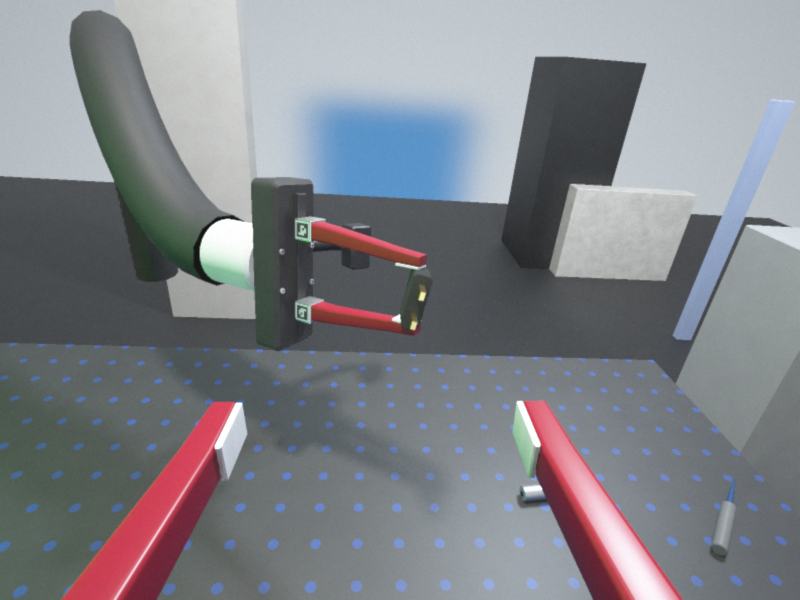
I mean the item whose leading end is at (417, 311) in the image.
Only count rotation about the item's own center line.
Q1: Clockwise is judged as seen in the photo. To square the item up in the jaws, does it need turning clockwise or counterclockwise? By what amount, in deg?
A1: Counterclockwise, 11 degrees
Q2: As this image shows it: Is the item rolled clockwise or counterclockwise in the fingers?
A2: Clockwise
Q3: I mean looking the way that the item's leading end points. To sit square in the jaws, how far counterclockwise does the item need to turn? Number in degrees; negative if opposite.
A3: -11
